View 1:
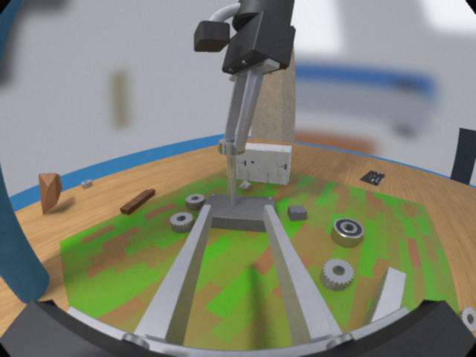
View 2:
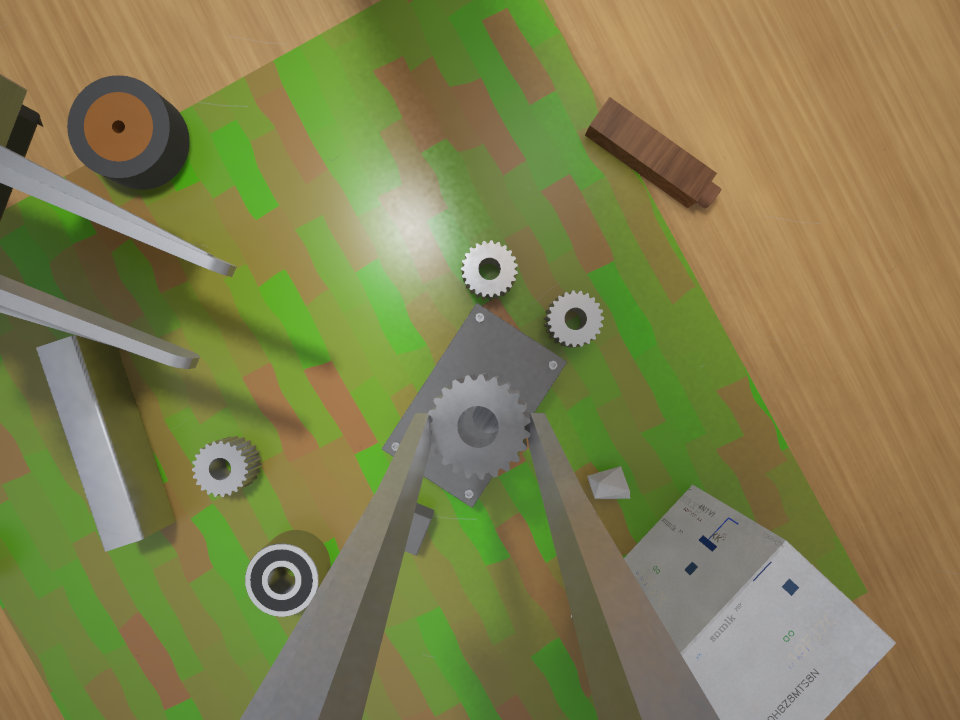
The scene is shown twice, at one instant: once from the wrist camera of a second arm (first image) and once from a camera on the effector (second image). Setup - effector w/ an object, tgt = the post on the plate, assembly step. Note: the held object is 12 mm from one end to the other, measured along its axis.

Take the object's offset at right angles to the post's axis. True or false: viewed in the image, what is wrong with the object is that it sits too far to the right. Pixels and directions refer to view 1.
True
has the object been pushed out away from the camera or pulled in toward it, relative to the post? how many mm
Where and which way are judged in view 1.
pulled in toward the camera, 2 mm
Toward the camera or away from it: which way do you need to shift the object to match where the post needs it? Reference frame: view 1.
Away
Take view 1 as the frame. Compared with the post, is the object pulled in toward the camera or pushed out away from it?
Pulled in
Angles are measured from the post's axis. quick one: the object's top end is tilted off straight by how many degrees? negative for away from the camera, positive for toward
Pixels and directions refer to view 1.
+7°
